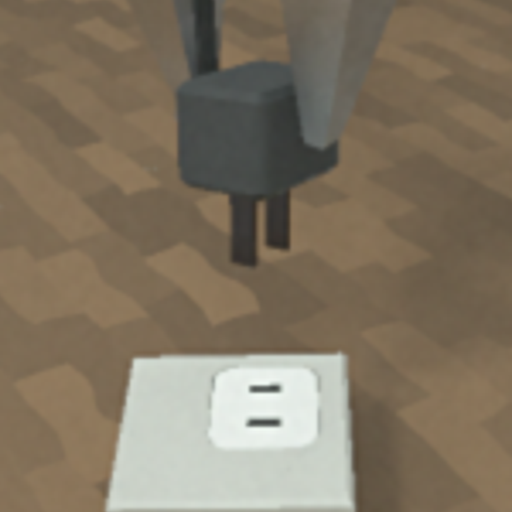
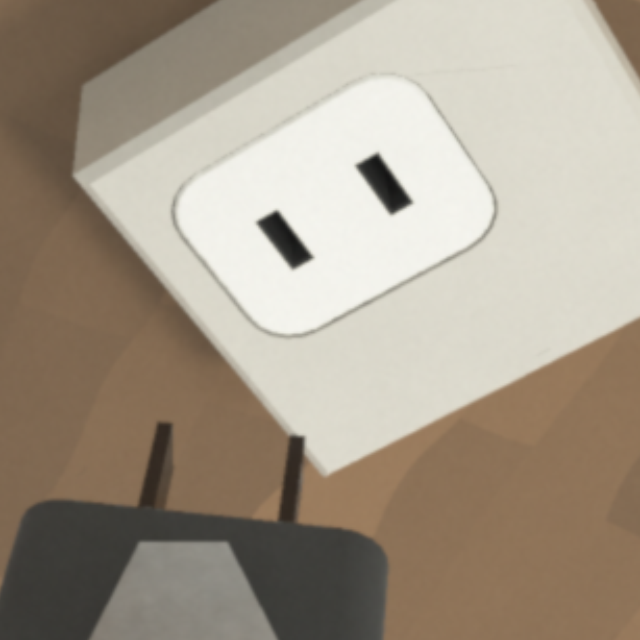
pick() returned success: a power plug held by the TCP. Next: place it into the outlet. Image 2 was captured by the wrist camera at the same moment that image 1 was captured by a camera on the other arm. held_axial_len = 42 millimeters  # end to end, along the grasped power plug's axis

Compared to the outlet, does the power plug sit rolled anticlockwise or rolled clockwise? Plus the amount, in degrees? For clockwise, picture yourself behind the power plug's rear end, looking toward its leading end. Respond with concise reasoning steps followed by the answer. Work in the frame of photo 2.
Across its leading end, its midline runs from (158, 442) to (304, 457)
Matched to the outlet, that would run from (171, 473) to (293, 425)
So it's rolled about 34° clockwise
Answer: 34° clockwise

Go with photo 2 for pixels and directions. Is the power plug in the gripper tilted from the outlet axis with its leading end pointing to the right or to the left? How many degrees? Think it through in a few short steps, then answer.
Leading end at (231, 449)
10 mm back along its center line: (217, 525)
If it were straight, that would be at (233, 519)
The difference has a component of 16.8 px to the left
At about 10.88 px/mm, that's 16.8 / 10.88 = 1.5 mm
Its rear end leans asin(1.5 / 10) = 9° that way, so its leading end points to the right
Answer: 9° right

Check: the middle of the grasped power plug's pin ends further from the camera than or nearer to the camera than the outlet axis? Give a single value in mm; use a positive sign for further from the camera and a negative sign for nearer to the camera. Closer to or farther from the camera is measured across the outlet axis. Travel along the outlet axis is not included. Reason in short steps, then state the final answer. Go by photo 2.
Photo 2: leading end at (231, 449), outlet at (334, 212)
Photo 1: leading end at (261, 257), outlet at (264, 405)
Let g be the gap along the axis, d the offset away from photo 2's camera, and s the offset to the right in photo 2
s ≈ -12.6 mm
In photo 2 it looks 21.2 mm out along the axis: 0.53 g + 0.85 d + 0.05 s = 21.2
In photo 1 it looks 33.2 mm out along the axis: 0.8 g + 0.31 d - 0.51 s = 33.2
Solving: g = 31.0 mm, d = 6.3 mm
Answer: 6.3
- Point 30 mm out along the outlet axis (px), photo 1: (259, 293)
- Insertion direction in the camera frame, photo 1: [0.03, 0.82, 0.58]
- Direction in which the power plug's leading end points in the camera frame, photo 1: [0.01, 0.90, 0.44]
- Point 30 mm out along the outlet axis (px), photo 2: (357, 379)
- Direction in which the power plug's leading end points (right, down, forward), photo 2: [0.15, -0.61, 0.78]
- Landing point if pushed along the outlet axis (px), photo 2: (224, 273)
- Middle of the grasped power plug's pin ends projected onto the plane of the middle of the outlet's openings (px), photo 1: (266, 369)

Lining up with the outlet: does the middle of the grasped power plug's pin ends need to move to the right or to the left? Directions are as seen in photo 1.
Left

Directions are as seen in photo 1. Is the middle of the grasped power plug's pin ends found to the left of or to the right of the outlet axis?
Right
